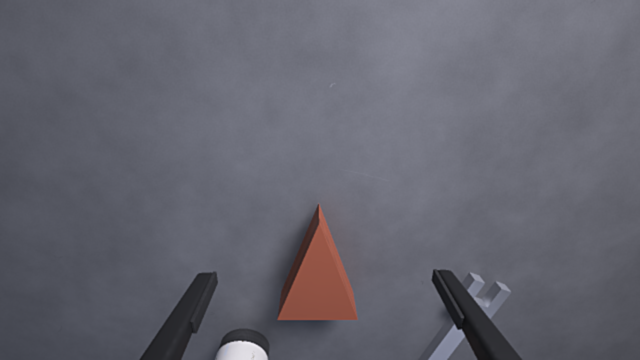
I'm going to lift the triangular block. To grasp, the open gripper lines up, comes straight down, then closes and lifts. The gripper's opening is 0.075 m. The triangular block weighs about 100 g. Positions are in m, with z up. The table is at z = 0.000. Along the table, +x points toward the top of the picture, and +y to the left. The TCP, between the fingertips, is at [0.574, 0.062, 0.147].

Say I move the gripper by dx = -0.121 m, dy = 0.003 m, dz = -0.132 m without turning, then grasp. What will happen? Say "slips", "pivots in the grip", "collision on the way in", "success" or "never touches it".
success

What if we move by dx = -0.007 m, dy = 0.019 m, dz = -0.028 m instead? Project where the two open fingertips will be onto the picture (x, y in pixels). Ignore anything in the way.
[194, 247] and [365, 246]

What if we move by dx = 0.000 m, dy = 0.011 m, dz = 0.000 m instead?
[186, 277] and [401, 274]
